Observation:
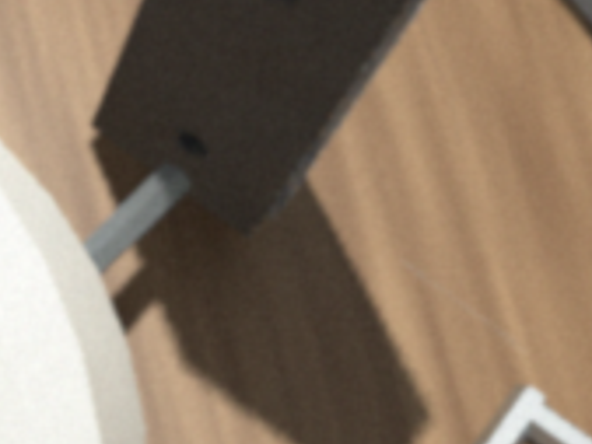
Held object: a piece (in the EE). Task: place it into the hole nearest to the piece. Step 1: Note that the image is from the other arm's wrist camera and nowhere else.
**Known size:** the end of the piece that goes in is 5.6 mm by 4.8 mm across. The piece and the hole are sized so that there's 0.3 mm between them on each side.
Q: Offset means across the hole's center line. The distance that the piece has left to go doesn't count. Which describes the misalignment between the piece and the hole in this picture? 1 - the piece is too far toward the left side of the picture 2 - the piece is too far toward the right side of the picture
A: 2
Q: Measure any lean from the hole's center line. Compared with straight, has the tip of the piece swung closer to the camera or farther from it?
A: farther
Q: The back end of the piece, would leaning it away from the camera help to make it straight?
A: Yes
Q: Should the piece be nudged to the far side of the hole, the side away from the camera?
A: Yes
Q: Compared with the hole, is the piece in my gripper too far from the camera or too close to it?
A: It's too close to the camera.
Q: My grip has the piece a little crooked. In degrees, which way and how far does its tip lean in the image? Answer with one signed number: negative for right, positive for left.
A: -7°
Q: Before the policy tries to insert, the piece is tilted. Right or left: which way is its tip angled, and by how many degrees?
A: Right, 7 degrees
